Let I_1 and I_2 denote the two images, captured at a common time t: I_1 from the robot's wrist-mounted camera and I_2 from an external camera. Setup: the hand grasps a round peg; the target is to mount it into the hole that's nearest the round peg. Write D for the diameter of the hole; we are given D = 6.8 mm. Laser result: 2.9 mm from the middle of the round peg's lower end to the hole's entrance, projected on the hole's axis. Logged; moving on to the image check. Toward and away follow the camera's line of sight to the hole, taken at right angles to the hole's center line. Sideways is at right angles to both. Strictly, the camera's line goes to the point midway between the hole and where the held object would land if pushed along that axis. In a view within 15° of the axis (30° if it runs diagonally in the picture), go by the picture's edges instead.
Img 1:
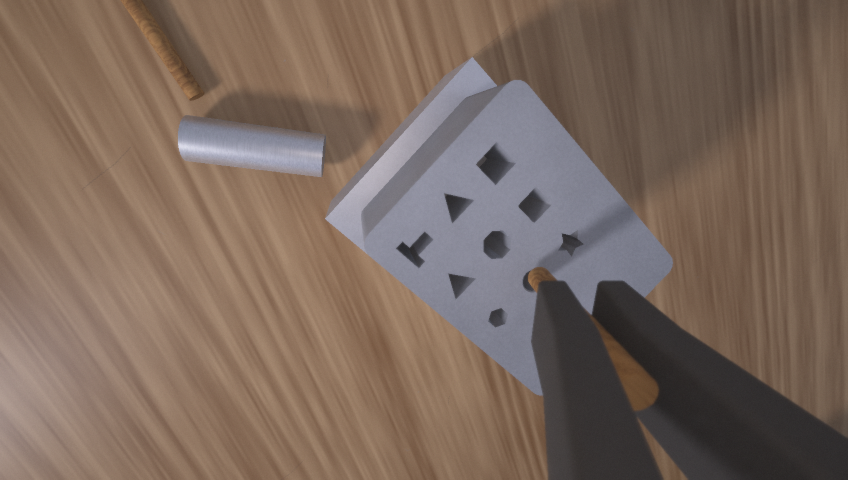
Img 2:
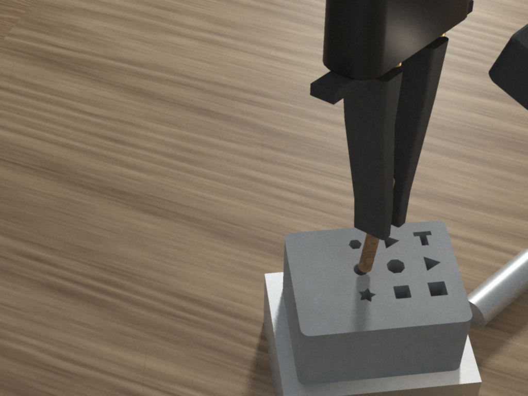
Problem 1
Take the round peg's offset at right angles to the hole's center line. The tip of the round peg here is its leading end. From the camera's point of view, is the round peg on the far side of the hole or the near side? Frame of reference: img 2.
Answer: The near side
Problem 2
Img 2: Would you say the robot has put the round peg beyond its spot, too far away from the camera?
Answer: No
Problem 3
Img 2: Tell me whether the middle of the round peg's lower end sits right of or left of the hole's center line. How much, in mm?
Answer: 2 mm right
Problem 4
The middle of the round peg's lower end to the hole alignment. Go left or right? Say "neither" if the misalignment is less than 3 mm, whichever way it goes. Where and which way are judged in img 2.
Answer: neither
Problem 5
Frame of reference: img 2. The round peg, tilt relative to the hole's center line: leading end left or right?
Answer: Left
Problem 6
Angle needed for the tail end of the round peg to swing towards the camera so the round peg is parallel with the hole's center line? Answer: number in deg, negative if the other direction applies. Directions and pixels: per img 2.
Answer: 9
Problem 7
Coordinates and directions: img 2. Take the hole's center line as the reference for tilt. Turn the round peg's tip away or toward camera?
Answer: away
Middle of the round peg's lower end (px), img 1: (539,277)
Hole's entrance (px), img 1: (534,280)
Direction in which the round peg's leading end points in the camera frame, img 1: [0.00, -0.24, 0.97]
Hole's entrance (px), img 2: (360,269)
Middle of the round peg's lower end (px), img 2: (364,267)
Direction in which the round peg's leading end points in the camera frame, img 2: [-0.13, 0.76, 0.64]
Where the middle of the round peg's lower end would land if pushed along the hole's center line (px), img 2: (364,271)
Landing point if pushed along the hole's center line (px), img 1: (534,274)
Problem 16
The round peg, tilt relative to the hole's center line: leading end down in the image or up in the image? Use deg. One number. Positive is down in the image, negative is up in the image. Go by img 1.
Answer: -6
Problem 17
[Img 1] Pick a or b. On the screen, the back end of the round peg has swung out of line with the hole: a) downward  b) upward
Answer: a
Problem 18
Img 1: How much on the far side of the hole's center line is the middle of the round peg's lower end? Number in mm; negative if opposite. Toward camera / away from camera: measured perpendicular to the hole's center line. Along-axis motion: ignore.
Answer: -1
